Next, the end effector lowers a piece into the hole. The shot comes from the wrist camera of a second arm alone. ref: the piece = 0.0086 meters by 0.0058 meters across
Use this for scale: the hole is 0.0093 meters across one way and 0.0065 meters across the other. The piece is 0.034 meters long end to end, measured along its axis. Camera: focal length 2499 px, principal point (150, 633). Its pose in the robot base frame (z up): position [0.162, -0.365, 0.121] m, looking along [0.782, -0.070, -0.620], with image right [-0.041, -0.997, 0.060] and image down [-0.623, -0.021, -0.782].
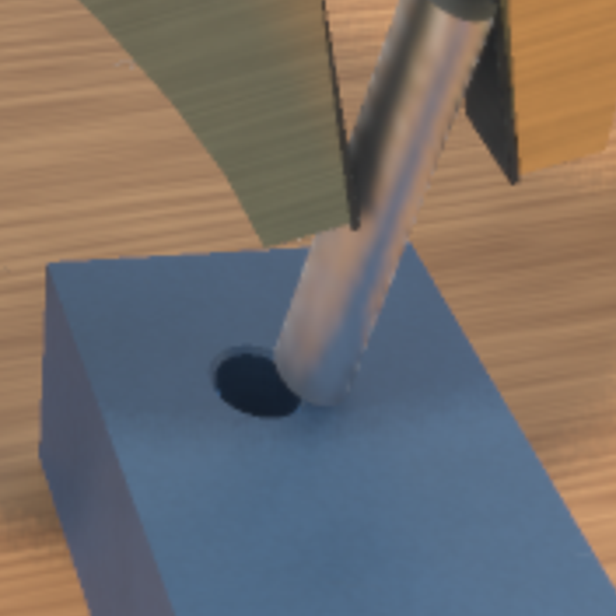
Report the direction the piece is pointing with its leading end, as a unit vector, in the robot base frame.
[0.13, 0.17, -0.98]

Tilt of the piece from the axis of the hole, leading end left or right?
Left

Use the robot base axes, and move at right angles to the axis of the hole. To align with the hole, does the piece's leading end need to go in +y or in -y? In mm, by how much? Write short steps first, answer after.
Move right ≈ -3.9 mm, along [-0.14, -0.99, 0.00]
Move away from the camera ≈ -1.1 mm, along [0.99, -0.14, 0.00]
y: -3.9 × -0.99 + -1.1 × -0.14 = 4.0 mm
Answer: +y, 4.0 mm

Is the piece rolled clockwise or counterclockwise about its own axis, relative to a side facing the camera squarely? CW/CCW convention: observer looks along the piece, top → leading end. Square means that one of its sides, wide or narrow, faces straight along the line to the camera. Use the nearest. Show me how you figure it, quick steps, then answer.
Across its leading end, its midline runs from (276, 366) to (347, 370)
Square to the camera, that would run from (276, 355) to (347, 381)
So it's rolled about 26° counterclockwise
Answer: Counterclockwise

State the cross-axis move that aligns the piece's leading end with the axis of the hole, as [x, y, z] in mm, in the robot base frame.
[-0.5, 4.0, 0.0]

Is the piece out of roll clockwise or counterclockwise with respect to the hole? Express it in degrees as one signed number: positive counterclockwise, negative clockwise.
0

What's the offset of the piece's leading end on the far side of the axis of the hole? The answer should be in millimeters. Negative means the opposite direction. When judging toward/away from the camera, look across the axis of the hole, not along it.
+1.1

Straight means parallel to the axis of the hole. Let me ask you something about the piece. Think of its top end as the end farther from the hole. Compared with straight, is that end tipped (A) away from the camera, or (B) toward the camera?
B
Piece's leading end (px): (312, 368)
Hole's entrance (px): (258, 381)
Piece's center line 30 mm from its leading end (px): (436, 34)
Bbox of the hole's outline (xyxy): [215, 348, 302, 414]
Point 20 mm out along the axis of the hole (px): (283, 143)
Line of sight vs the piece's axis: 53 degrees

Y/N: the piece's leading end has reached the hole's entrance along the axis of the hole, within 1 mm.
Yes
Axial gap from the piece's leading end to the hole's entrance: 0.9 mm
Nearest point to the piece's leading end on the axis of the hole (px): (259, 370)
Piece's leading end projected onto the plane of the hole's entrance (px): (310, 379)
